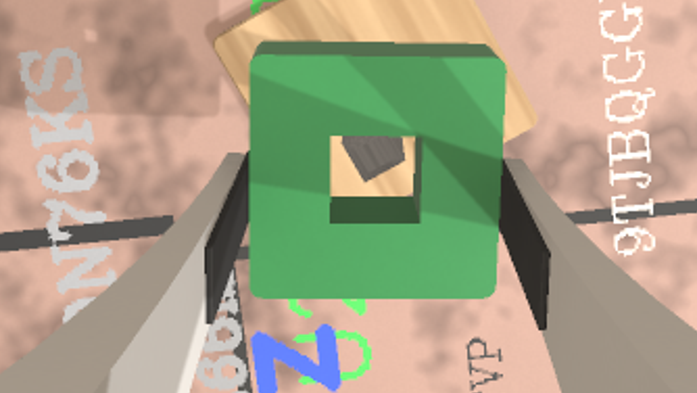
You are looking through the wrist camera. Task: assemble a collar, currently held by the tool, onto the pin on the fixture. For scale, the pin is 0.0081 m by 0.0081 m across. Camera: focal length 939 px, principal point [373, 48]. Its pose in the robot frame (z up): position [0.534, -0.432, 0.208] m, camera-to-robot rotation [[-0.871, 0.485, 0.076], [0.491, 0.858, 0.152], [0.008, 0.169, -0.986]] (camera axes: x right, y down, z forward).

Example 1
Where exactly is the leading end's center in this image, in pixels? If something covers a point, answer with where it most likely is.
[372, 156]
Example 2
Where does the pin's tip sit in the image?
[373, 154]
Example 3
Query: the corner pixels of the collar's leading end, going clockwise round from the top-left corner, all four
[255, 40], [493, 43], [482, 266], [255, 265]
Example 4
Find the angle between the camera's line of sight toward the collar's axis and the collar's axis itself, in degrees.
17
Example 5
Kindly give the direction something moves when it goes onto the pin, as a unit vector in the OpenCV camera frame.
[-0.01, -0.17, 0.99]
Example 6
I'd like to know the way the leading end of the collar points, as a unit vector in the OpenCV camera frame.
[-0.05, -0.18, 0.98]
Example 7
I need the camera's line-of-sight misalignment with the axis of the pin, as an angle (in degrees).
16
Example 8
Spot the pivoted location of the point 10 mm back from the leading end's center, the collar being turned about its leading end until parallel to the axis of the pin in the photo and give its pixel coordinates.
[372, 174]
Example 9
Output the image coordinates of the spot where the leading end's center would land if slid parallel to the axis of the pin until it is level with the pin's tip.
[372, 152]
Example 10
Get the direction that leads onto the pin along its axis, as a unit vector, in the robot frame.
[0.00, 0.00, -1.00]
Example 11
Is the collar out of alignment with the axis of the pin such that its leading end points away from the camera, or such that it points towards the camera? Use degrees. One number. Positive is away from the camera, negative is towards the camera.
-1
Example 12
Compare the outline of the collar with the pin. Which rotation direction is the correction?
Counterclockwise
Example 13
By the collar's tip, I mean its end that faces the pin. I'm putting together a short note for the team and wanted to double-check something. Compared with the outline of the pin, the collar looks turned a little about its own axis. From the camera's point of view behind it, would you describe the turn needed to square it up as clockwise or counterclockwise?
Counterclockwise
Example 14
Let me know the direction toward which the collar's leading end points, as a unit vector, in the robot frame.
[0.03, -0.03, -1.00]
